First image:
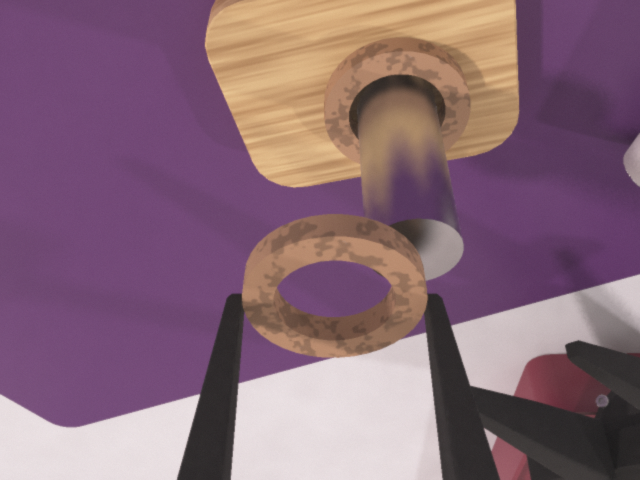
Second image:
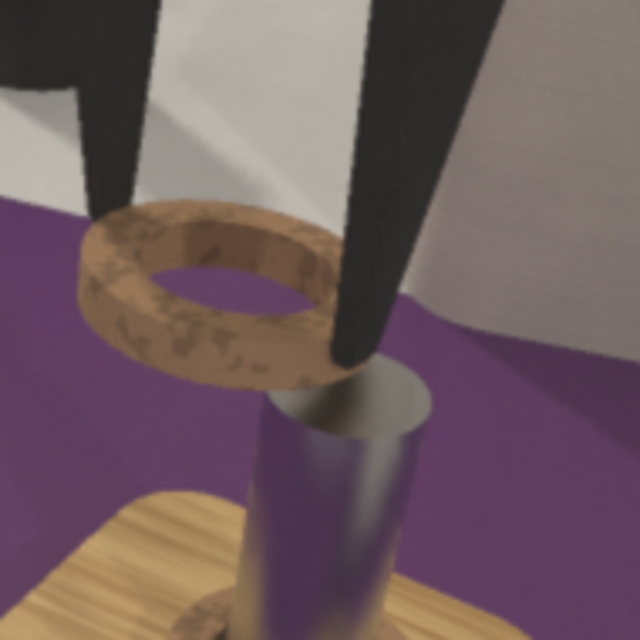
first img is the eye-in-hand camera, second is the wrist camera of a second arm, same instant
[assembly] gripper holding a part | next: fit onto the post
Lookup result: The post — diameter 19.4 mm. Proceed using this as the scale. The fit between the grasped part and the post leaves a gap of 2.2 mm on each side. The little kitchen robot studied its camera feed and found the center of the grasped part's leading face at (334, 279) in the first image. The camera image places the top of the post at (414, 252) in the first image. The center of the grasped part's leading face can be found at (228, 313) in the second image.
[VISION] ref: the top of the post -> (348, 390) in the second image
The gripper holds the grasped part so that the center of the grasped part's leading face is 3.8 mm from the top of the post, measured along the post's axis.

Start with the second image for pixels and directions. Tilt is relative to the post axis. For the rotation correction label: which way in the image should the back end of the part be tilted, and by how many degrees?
Left, 2°

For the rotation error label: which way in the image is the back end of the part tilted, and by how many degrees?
Right, 2°

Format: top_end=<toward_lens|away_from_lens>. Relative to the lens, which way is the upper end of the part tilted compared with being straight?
top_end=away_from_lens

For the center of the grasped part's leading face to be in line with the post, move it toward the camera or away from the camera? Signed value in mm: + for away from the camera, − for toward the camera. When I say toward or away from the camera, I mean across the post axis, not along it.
-6.6

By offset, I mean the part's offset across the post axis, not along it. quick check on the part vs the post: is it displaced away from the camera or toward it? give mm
away from the camera, 6.6 mm
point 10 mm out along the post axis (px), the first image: (419, 291)
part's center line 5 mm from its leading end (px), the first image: (334, 298)
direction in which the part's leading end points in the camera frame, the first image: [0.00, -0.70, 0.72]
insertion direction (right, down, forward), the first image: [0.00, -0.74, 0.67]
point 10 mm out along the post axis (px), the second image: (362, 315)
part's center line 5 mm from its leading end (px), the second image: (235, 274)
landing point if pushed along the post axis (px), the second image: (225, 341)
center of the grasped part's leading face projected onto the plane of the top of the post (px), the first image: (333, 264)
